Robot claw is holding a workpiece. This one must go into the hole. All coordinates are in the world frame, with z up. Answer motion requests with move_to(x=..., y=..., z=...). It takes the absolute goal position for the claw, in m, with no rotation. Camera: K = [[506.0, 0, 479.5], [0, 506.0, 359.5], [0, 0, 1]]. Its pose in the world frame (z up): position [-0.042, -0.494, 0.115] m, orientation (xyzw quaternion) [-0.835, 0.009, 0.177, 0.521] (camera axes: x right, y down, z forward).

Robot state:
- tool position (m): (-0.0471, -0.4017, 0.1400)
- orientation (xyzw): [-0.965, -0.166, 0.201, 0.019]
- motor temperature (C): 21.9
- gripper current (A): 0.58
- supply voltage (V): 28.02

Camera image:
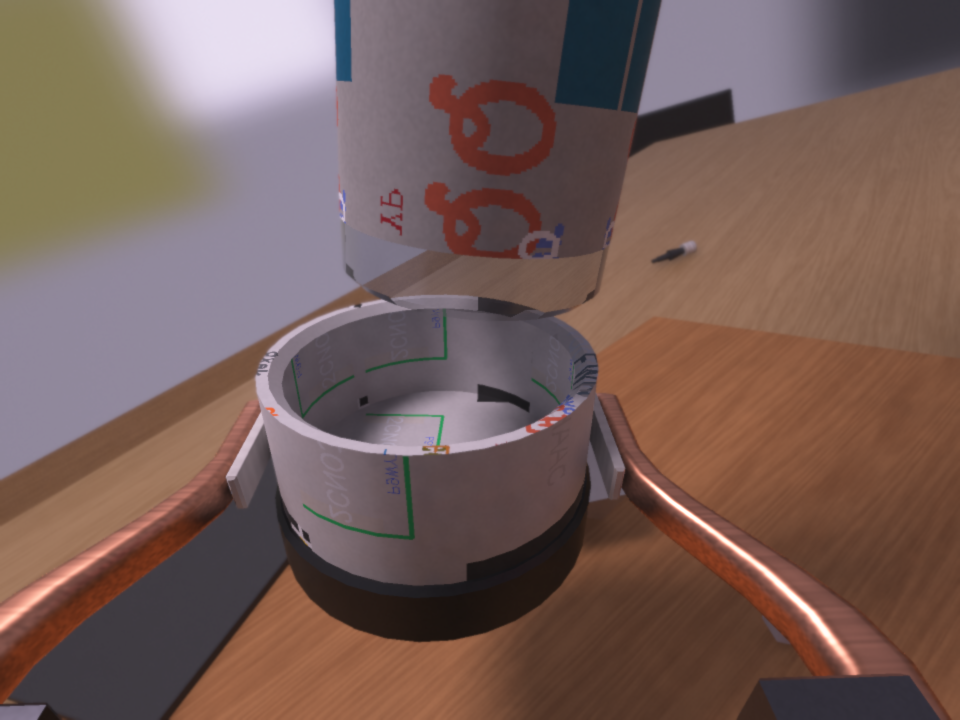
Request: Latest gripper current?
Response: 0.58 A

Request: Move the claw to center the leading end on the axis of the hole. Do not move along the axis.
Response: move_to(x=-0.0537, y=-0.4074, z=0.1422)
